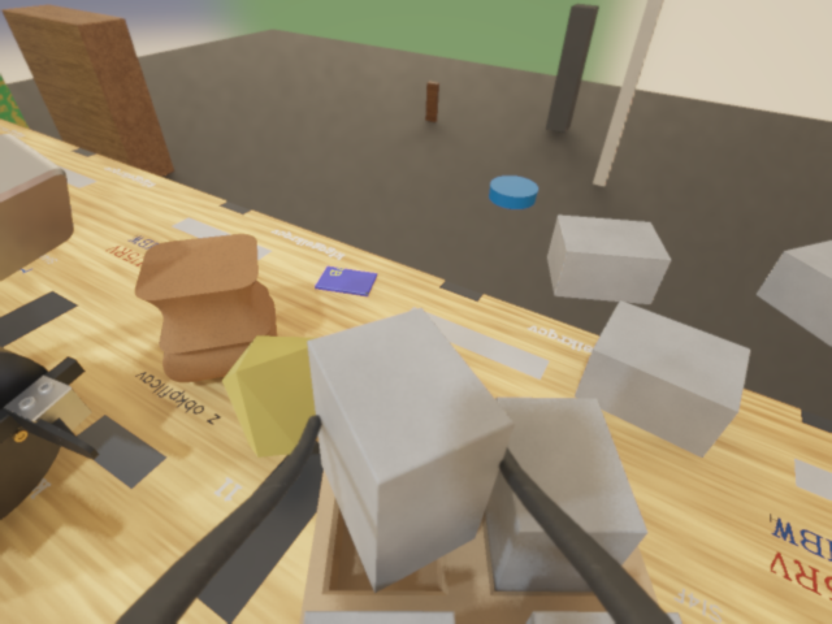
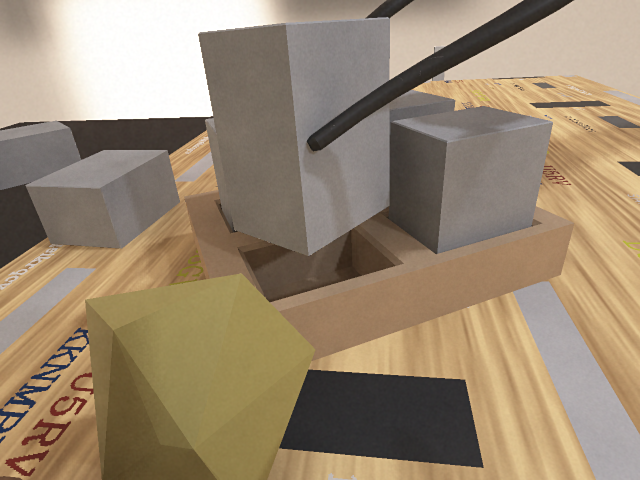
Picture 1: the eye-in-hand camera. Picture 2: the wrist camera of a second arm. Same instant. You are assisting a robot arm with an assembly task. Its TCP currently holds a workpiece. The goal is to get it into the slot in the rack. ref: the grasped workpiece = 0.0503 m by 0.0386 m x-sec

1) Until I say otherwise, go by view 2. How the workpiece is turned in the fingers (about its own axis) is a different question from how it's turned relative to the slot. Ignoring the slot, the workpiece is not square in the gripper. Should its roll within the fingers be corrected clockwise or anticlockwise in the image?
Clockwise
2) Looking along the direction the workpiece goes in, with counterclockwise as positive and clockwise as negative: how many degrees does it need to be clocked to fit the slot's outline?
-28°
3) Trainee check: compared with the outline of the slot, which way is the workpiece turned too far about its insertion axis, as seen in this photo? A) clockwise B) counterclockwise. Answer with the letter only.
B
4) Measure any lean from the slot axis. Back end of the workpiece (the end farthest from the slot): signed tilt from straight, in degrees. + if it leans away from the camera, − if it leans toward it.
2°
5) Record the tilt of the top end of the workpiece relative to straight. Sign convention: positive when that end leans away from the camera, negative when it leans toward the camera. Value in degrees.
2°
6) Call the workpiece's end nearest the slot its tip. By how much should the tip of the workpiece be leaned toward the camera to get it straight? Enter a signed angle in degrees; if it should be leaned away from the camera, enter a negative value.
-2°
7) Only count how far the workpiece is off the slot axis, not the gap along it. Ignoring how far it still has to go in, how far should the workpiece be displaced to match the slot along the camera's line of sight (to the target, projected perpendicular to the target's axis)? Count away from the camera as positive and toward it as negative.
-2.8 mm
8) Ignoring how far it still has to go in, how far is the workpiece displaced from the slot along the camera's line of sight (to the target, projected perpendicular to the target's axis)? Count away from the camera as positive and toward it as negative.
+2.8 mm
